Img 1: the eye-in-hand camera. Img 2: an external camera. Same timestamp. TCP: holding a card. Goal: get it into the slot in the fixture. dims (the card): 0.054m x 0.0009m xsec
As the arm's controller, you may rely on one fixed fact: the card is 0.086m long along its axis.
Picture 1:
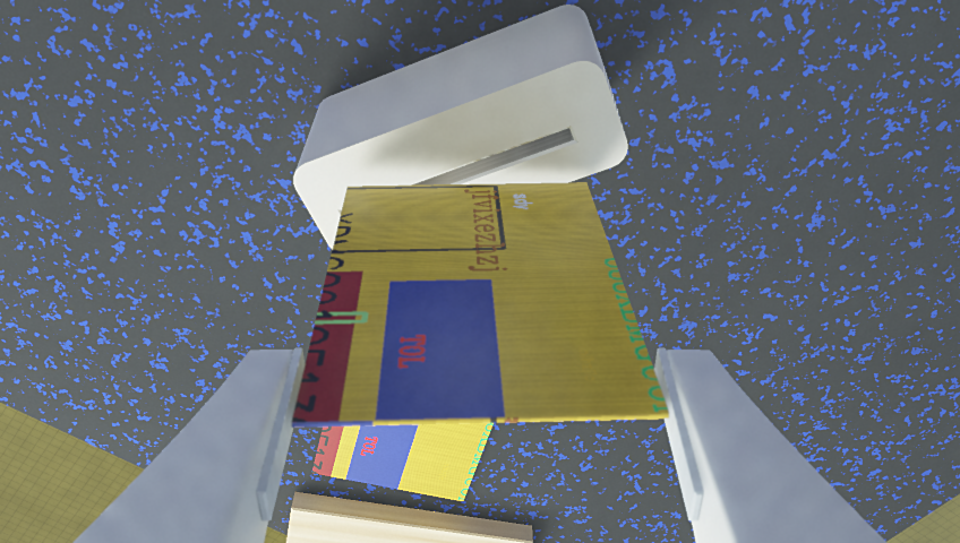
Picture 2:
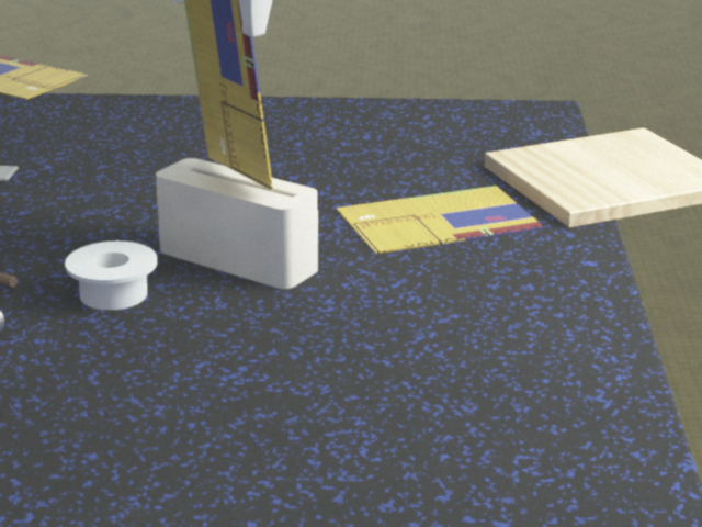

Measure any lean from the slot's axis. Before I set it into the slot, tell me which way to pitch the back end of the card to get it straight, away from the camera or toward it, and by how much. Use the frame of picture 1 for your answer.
Away from the camera by 6°

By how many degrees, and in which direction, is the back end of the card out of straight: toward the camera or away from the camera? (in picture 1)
6°, toward the camera

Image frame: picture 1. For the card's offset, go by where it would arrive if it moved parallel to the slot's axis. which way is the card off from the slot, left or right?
right

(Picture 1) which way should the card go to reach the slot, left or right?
left

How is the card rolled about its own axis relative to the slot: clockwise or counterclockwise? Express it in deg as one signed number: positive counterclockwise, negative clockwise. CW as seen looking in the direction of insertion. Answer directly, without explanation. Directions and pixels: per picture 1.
-22

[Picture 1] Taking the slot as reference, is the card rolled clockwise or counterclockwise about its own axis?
Clockwise

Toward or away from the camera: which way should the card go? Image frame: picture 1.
Toward the camera

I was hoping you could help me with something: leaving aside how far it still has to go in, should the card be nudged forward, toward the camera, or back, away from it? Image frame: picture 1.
forward
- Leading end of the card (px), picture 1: [467, 185]
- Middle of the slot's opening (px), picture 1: [454, 177]
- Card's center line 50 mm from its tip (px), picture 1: [474, 295]
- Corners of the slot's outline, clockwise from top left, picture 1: [341, 211], [569, 128], [574, 141], [347, 222]
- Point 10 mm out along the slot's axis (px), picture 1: [453, 198]
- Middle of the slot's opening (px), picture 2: [242, 181]
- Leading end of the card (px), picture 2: [239, 173]
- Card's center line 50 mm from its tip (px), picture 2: [224, 66]
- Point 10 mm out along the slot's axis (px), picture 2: [241, 160]
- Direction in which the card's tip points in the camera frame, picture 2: [0.10, 0.89, 0.45]
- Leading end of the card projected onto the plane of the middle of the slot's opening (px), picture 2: [240, 179]
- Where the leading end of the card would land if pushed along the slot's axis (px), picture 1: [467, 179]
